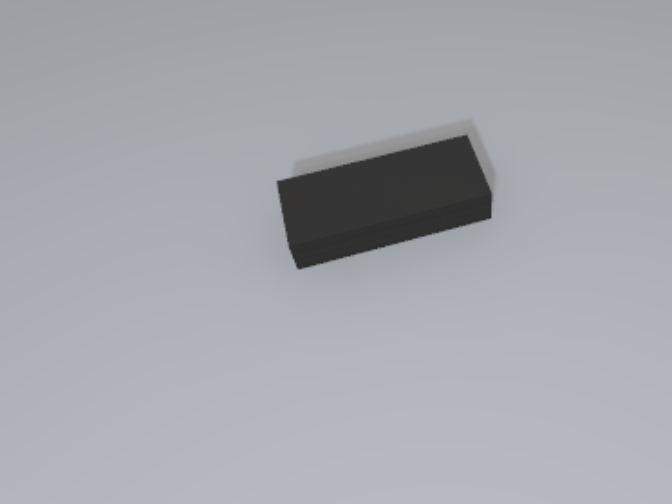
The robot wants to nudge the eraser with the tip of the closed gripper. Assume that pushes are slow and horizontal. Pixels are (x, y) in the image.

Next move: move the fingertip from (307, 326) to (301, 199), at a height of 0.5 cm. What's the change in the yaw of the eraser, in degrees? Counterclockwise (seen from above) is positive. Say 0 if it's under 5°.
-45
